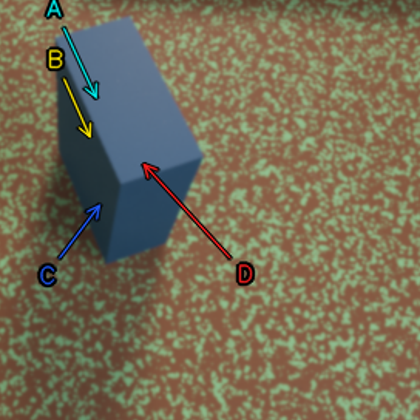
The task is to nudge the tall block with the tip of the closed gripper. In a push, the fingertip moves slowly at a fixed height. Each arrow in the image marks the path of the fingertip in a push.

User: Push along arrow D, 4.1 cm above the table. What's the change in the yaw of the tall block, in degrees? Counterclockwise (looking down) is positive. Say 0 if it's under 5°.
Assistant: 0
